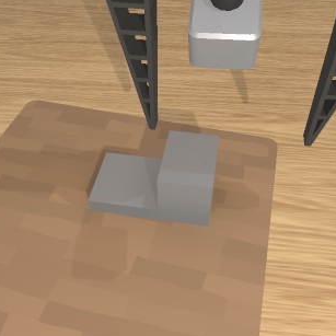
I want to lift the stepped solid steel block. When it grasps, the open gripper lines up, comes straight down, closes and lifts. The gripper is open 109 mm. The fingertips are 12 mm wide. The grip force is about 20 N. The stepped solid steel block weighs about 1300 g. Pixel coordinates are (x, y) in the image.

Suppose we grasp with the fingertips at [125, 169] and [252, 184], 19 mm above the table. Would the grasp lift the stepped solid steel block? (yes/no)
yes
